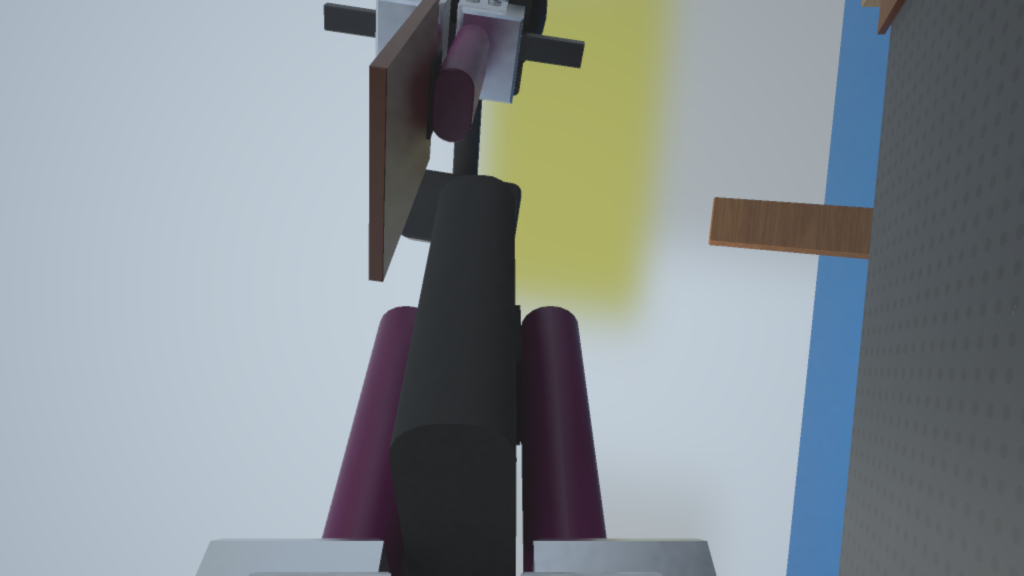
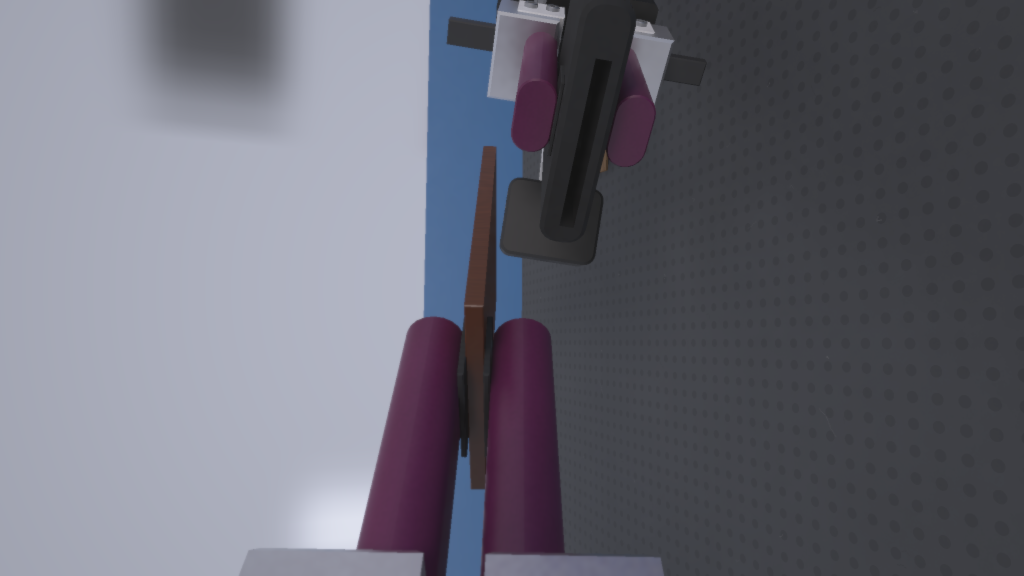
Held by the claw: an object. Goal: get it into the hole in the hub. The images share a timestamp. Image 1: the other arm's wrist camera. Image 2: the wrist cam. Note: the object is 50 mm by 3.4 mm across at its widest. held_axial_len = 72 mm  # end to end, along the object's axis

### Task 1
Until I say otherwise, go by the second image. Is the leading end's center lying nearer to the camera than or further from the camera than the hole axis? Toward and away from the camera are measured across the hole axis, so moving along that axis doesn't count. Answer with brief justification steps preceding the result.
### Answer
Leading end at (490, 227), hole at (583, 150)
Gap along the axis ≈ 12.0 mm
Pushed straight in, it lands at (493, 208)
Its miss has a component of 63.0 px further from the camera
Scale that way ≈ 3.1 px/mm
Offset = 63.0 / 3.1 = 20.3 mm
So: Further

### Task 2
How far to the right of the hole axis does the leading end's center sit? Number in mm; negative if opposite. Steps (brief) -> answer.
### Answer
Leading end at (490, 227), hole at (583, 150)
Gap along the axis ≈ 12.0 mm
Pushed straight in, it lands at (493, 208)
Its miss has a component of 85.9 px to the left
Scale that way ≈ 3.39 px/mm
Offset = 85.9 / 3.39 = 25.3 mm
So: -25.3

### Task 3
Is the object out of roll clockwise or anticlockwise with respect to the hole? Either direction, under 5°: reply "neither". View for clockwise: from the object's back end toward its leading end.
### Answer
Anticlockwise

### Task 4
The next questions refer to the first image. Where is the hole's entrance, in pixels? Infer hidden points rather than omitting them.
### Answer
(485, 306)

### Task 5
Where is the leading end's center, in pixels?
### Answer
(376, 185)

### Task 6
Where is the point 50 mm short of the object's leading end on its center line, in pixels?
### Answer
(416, 106)

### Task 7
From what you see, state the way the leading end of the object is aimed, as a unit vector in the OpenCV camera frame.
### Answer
[-0.05, 0.57, -0.82]

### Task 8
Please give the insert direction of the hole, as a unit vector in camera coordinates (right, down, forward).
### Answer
[0.00, 0.58, -0.81]

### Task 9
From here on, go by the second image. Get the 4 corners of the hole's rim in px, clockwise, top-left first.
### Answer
(595, 58), (612, 61), (573, 228), (559, 225)

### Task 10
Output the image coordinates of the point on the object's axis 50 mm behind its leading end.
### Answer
(481, 336)

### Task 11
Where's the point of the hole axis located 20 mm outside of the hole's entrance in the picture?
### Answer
(586, 180)

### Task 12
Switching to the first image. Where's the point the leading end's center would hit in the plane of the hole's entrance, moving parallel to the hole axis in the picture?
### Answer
(366, 213)

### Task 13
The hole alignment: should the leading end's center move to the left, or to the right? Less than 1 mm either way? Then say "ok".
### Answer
Right

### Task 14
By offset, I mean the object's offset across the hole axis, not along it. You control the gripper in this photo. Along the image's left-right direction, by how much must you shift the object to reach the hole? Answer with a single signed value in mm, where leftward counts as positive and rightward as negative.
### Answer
-27.7 mm
